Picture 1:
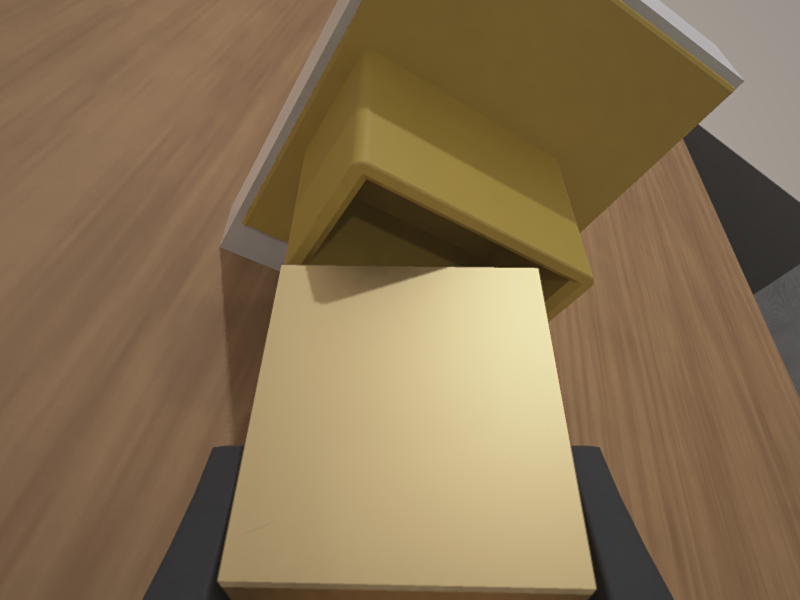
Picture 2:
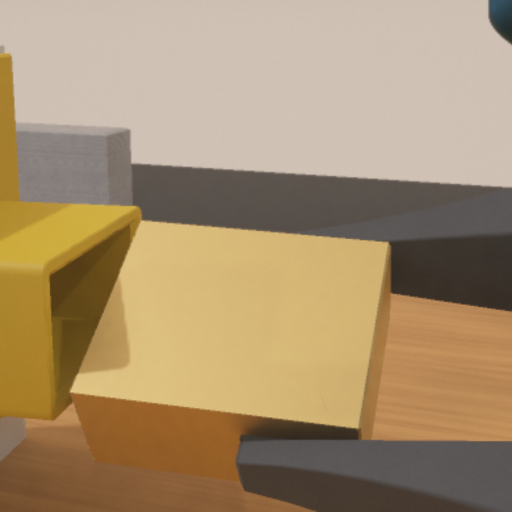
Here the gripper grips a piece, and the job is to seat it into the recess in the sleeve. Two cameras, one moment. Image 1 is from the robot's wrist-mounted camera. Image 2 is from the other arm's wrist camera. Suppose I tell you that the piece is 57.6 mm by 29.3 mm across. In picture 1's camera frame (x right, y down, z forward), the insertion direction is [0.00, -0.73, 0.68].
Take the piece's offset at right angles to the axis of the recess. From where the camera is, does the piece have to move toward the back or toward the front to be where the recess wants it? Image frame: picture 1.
front
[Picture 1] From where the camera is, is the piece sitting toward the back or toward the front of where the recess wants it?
back
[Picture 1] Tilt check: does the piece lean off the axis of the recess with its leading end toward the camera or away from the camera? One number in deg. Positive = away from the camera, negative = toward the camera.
-2.1
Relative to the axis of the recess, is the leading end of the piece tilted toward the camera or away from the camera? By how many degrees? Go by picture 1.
2.1° toward
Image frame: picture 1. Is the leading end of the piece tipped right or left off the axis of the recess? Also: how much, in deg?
1.3° right
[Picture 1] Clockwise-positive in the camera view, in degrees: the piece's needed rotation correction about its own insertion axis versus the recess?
31.6°
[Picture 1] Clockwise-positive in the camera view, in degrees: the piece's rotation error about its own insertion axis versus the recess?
-31.6°
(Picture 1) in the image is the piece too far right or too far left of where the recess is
too far left
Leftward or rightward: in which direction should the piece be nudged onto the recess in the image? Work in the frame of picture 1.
Rightward
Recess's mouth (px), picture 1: (440,278)
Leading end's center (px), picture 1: (408,306)
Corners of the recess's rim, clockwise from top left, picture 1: (366,184), (571,285), (496,350), (305,271)
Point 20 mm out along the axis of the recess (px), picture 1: (444,341)
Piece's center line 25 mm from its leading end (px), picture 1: (407,394)
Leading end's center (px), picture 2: (116,336)
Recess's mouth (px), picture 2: (101,303)
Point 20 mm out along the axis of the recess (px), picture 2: (172,307)
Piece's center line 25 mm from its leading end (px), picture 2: (208,346)
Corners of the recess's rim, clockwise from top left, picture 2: (53,278), (136,224), (139,322), (58,398)
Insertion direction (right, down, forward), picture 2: [-0.98, -0.04, 0.21]
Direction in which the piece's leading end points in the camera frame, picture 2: [-0.98, -0.08, 0.20]
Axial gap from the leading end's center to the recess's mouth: 6 mm
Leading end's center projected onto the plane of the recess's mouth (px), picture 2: (95,334)
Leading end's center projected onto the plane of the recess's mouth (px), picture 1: (408,289)
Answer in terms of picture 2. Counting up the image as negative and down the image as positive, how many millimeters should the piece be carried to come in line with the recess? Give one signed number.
-8 mm
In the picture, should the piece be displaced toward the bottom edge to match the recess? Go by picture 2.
No
